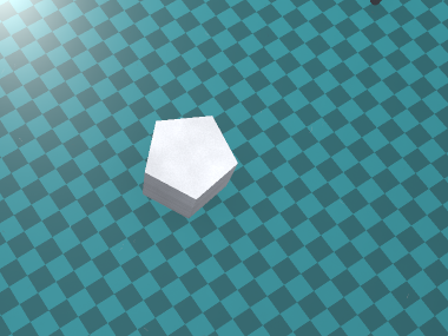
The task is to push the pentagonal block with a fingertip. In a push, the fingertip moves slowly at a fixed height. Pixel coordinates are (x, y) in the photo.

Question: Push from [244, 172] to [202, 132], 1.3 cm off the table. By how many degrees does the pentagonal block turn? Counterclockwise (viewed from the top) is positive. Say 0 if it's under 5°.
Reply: 41
